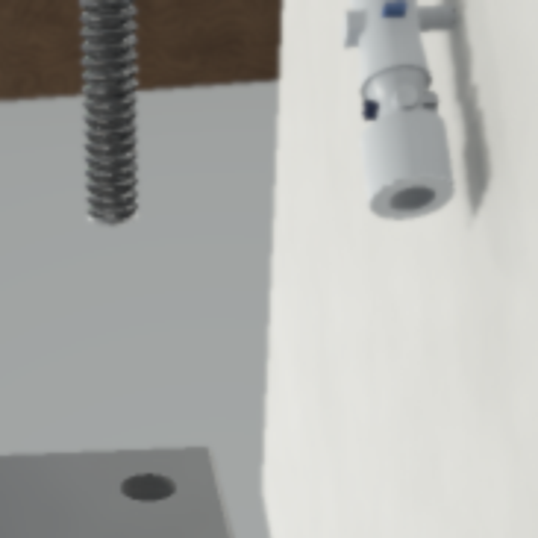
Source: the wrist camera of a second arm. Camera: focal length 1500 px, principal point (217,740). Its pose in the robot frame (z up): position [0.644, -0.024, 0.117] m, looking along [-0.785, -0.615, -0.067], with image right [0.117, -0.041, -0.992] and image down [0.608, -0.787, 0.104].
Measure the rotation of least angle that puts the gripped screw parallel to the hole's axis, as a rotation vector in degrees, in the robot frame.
[1, 0, 1]

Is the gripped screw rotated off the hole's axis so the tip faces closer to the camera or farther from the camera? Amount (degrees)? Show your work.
If it were straight, the gripped screw would be seen about 72° from end-on
It's seen about 70° from end-on
Its rear end leans 72 - 70 = 2° closer to the camera, so its tip points farther from the camera
So: farther, 2°

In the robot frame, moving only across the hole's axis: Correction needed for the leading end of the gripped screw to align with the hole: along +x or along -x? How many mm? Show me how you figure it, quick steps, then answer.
Move right ≈ 2.2 mm, along [0.06, -0.05, -1.00]
Move farther from the camera ≈ -5.5 mm, along [-1.00, 0.00, -0.06]
x: 2.2 × 0.06 + -5.5 × -1.0 = 5.6 mm
So: +x, 5.6 mm

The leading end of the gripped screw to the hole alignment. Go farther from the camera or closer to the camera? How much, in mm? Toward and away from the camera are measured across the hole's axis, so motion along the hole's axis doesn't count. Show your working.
Tip at (112,217), hole at (148,487)
Gap along the axis ≈ 19.7 mm
Pushed straight in, it lands at (119,456)
Its miss has a component of 31.7 px farther from the camera
Scale that way ≈ 5.77 px/mm
Offset = 31.7 / 5.77 = 5.5 mm
So: closer, 5.5 mm

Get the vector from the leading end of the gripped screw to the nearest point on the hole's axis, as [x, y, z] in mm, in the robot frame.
[5.6, -0.1, -1.9]

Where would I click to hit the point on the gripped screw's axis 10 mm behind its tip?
(109,75)

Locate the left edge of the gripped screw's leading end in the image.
(86,217)

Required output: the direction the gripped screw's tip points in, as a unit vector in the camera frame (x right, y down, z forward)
[-0.02, 0.78, 0.62]

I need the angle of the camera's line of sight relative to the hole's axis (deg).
62°

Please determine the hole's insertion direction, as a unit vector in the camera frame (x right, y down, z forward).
[-0.01, 0.79, 0.61]
